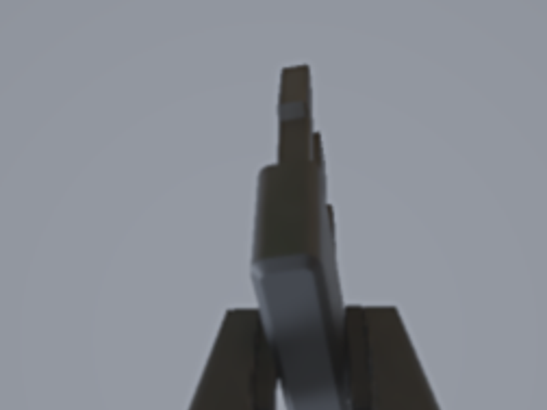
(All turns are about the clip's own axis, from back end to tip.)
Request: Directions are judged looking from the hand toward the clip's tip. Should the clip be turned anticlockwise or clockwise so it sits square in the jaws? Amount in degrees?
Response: clockwise, 8°
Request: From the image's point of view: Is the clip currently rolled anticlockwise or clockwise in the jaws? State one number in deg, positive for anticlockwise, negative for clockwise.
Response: +8
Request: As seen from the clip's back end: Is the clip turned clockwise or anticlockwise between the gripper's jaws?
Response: anticlockwise
